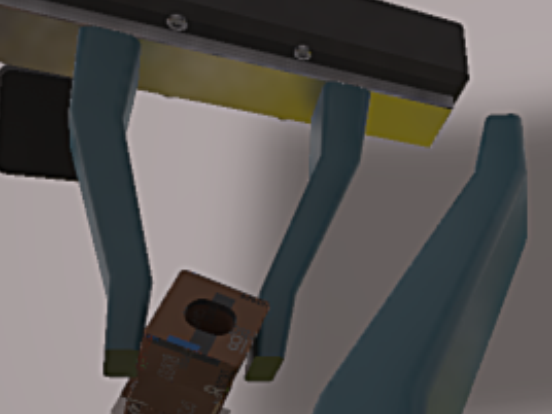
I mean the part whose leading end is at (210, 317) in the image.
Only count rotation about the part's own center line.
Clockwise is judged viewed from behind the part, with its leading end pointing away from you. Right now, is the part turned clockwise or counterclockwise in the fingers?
counterclockwise
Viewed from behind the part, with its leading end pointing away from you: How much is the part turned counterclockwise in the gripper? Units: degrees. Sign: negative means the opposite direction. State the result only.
19
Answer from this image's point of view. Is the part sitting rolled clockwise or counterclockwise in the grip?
clockwise
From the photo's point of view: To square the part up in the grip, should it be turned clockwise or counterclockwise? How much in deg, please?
counterclockwise, 19°
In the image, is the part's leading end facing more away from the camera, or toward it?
toward
